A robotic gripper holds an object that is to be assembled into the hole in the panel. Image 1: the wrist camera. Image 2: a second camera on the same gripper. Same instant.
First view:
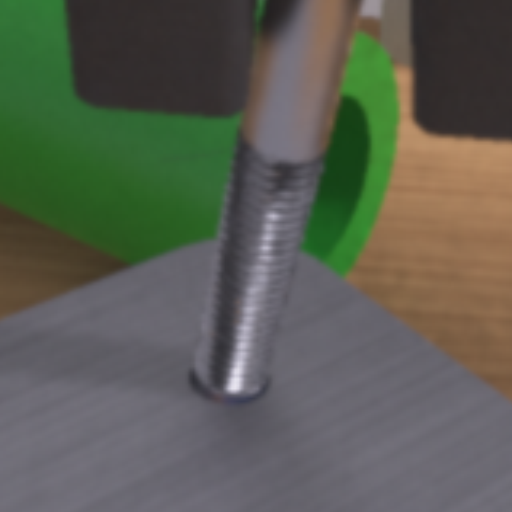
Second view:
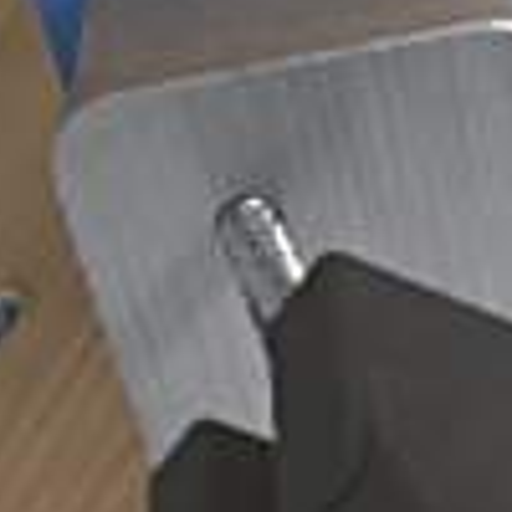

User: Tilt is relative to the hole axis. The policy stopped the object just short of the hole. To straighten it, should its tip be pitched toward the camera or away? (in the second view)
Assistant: Its tip should be pitched toward the camera.

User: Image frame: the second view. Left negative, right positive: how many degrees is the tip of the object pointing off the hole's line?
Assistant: -13°

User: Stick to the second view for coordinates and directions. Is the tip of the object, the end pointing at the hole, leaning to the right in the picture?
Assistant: No
